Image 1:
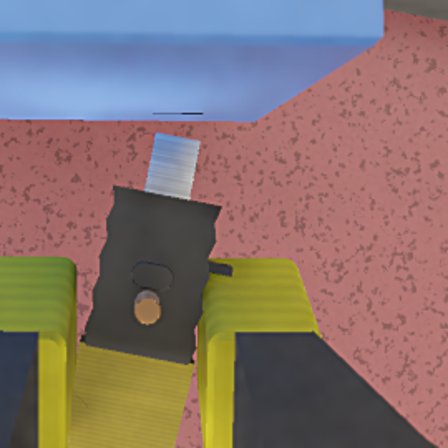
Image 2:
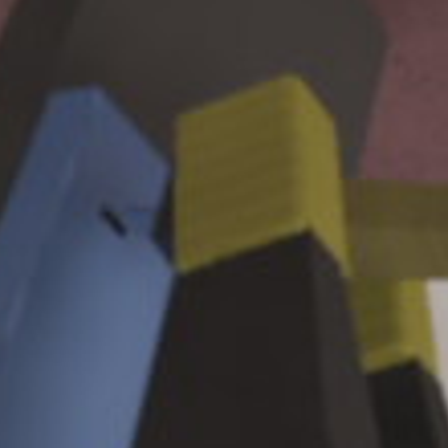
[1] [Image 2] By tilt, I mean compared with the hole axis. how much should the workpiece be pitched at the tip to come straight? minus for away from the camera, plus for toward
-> -9°
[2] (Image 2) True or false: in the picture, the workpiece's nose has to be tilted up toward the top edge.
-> False
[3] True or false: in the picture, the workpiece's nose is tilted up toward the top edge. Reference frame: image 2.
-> True
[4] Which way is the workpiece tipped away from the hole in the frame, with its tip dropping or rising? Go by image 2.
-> rising
